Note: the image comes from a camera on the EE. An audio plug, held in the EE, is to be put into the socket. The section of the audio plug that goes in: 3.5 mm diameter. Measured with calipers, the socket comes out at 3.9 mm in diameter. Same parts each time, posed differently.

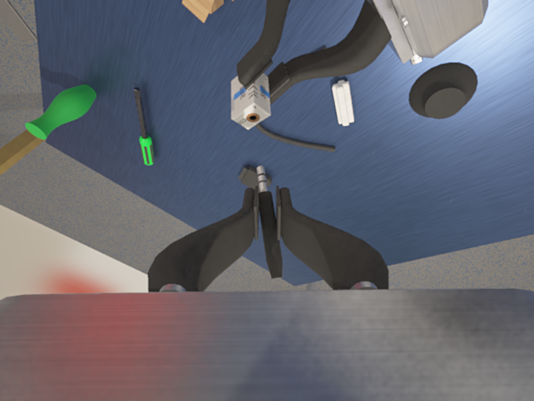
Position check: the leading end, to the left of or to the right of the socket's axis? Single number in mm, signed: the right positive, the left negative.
3
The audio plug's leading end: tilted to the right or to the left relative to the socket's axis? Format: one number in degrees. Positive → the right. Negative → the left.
-5

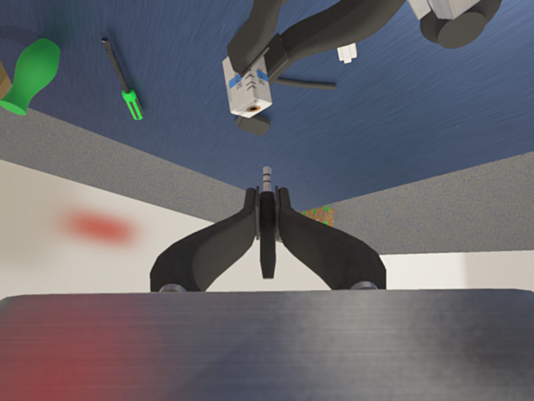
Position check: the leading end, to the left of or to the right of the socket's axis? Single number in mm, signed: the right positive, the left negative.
2
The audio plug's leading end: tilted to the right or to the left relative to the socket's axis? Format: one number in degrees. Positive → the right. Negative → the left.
8

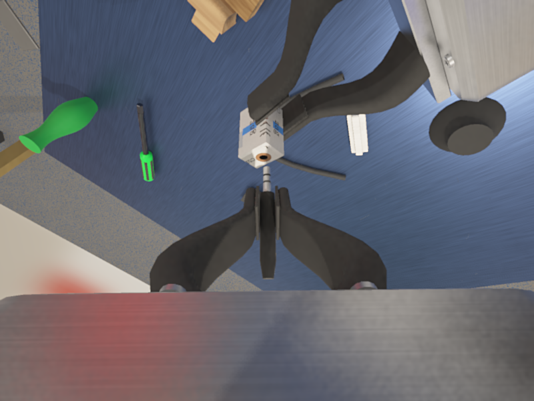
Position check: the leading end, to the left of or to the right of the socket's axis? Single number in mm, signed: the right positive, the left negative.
2
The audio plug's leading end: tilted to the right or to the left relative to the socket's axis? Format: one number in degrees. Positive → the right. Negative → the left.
0

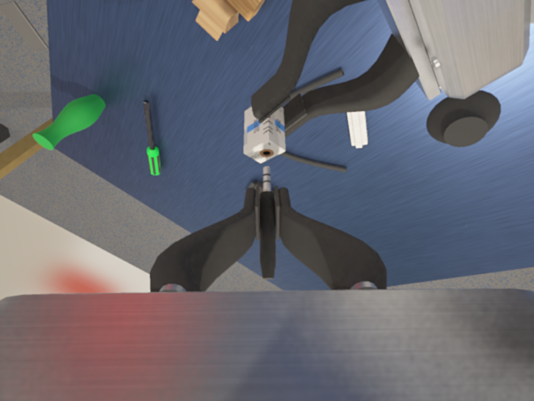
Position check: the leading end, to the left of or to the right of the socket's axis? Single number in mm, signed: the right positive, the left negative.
0
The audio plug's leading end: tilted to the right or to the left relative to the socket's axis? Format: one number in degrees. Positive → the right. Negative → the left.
0

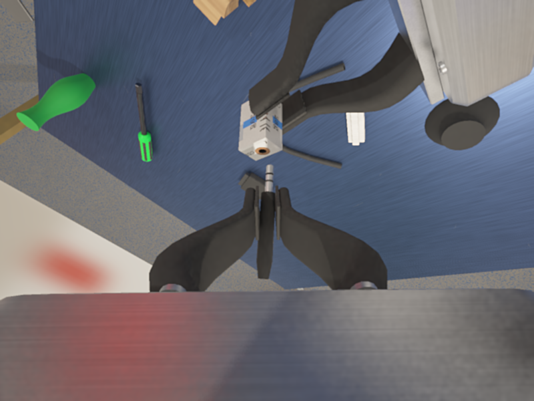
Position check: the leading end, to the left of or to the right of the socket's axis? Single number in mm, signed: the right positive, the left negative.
4
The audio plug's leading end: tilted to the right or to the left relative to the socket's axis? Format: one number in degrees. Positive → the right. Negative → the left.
2
